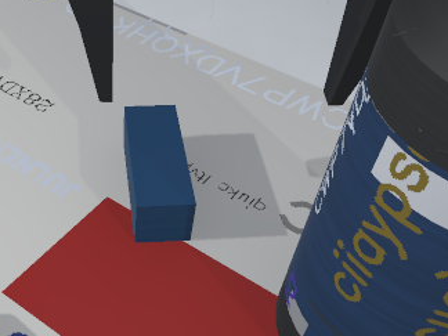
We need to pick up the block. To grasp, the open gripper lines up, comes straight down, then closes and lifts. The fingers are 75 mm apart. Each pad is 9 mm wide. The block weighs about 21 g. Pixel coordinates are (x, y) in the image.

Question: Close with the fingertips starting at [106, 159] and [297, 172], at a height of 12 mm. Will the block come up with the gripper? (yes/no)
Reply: yes
